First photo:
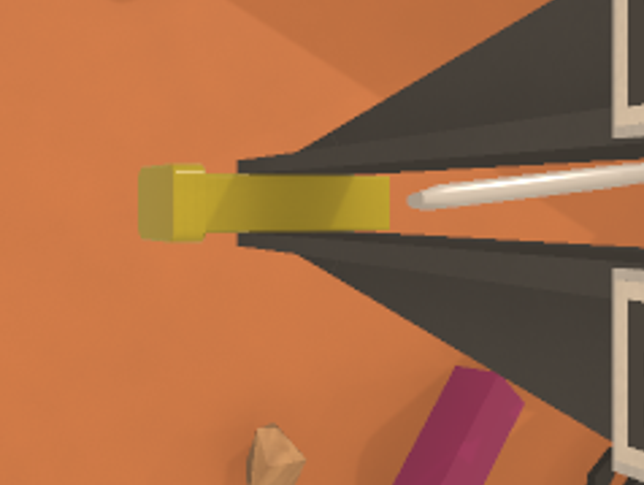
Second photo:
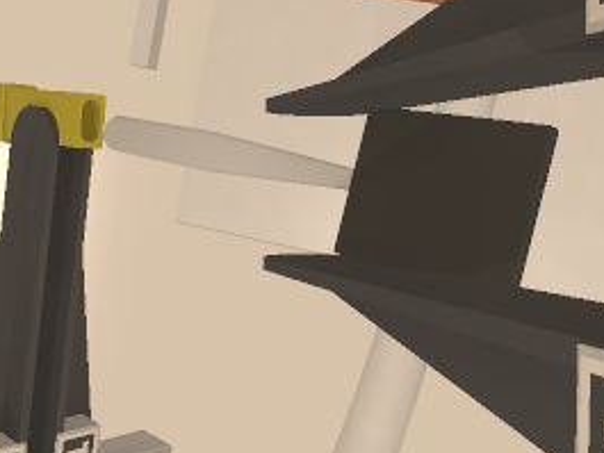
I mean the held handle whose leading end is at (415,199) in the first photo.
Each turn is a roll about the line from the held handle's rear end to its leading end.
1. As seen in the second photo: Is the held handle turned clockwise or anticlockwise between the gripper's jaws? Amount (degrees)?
10° clockwise
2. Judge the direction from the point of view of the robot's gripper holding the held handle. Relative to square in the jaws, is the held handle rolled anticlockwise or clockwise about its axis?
Clockwise
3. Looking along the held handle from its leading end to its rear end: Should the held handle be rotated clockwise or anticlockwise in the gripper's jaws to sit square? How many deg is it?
10° clockwise
